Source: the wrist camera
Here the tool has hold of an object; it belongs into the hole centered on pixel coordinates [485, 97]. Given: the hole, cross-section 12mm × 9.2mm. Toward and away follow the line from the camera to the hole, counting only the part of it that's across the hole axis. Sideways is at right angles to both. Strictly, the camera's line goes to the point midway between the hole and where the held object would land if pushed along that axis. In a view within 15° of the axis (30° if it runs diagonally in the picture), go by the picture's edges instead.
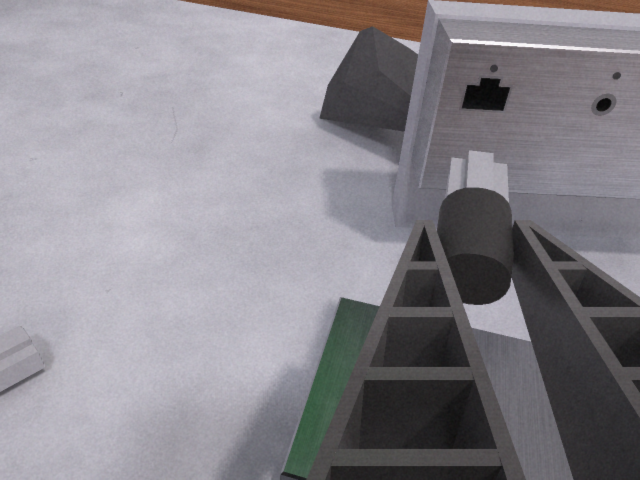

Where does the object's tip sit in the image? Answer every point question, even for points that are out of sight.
(476, 173)

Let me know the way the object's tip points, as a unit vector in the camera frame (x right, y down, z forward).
[0.24, -0.62, 0.75]

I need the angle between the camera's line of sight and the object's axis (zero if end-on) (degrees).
31 deg

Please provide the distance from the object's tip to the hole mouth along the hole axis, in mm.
40.1 mm

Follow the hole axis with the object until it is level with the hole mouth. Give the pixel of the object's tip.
(443, 95)

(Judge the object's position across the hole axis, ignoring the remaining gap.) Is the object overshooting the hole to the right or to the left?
left

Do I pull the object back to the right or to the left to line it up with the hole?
right

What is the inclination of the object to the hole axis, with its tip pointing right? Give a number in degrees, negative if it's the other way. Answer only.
+12

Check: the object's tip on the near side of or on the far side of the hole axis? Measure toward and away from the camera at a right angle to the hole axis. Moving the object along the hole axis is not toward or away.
near side

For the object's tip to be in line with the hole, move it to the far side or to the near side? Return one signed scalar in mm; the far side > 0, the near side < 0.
+7.0

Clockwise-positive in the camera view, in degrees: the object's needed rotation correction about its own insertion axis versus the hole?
3°

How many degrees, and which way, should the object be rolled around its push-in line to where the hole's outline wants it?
3° clockwise.

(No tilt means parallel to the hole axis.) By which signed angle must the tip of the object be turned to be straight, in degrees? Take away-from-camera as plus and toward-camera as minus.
-8°

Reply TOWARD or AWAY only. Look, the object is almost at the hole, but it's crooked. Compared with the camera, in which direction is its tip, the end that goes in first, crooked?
AWAY

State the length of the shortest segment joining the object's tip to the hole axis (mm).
11.8 mm
